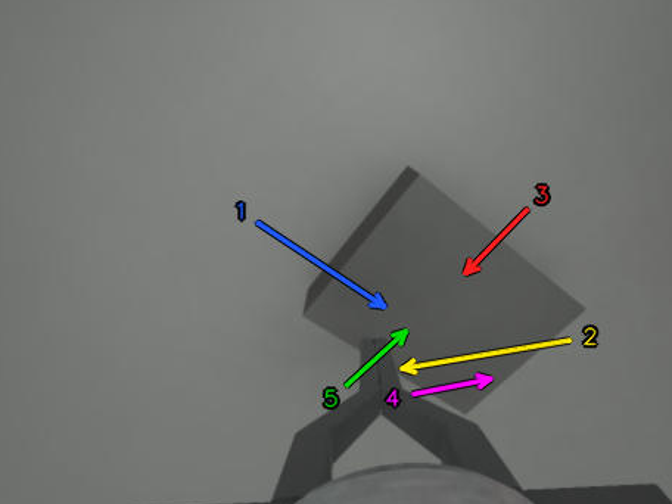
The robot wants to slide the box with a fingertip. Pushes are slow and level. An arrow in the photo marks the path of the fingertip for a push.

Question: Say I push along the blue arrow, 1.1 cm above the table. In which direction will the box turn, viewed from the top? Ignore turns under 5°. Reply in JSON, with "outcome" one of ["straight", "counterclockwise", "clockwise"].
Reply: {"outcome": "counterclockwise"}
